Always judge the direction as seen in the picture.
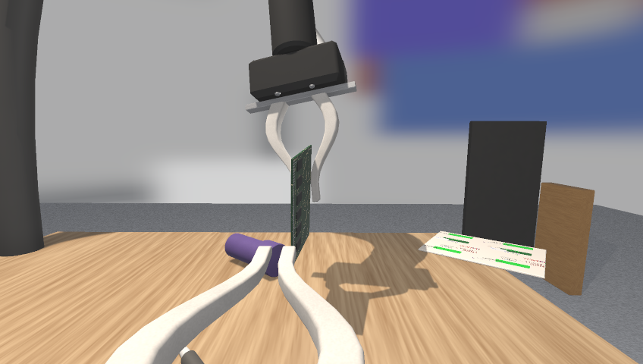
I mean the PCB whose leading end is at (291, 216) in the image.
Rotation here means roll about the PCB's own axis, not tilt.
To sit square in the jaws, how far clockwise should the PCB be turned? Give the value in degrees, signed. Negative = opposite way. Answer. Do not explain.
-13.5
